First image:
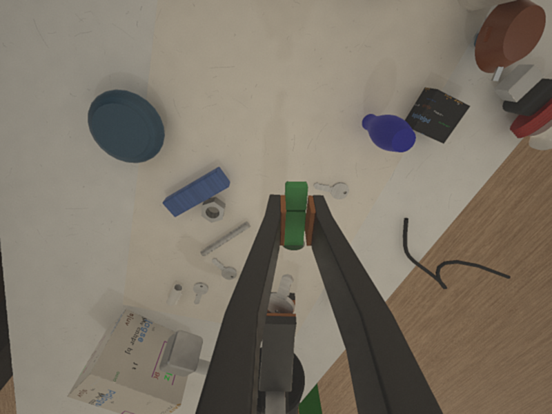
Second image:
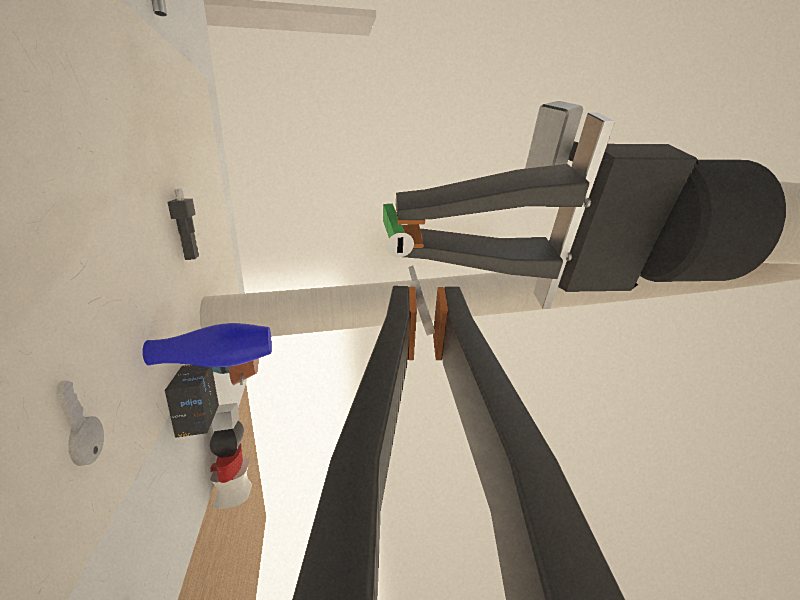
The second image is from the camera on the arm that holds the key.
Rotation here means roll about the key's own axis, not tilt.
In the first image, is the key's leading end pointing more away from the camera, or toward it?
Toward
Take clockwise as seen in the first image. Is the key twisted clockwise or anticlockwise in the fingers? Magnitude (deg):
19° clockwise
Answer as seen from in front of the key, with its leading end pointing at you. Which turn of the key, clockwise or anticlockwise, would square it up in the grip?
Anticlockwise
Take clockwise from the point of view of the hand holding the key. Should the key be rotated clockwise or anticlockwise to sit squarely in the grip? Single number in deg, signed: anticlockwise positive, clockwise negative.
-19
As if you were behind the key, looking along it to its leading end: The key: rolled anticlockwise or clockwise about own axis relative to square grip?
Anticlockwise
